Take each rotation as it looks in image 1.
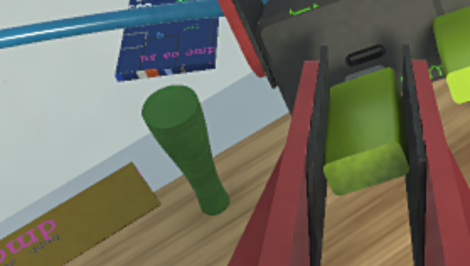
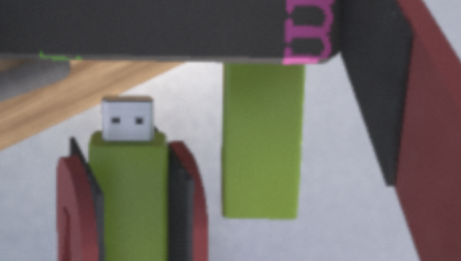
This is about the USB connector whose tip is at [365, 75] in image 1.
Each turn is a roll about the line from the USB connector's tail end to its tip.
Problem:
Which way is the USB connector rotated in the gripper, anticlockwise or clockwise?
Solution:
anticlockwise
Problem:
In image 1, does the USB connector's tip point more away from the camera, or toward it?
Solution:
away
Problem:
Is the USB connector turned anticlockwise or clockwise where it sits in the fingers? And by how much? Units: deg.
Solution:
anticlockwise, 20°
